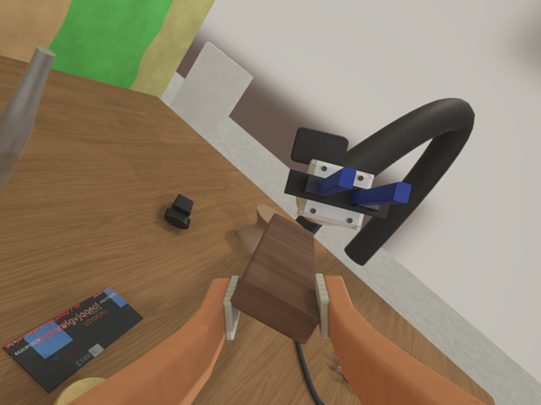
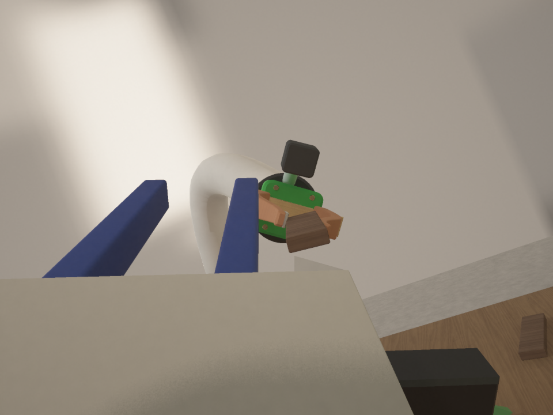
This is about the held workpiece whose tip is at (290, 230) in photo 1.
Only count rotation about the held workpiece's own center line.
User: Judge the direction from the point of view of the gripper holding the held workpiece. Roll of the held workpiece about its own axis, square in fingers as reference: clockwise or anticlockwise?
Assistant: clockwise
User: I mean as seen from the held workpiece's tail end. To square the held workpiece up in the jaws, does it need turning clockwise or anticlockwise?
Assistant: anticlockwise
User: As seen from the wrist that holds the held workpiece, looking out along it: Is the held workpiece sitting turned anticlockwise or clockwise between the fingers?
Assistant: clockwise
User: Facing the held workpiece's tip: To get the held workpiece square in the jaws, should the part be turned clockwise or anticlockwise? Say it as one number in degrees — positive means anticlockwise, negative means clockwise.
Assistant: -30
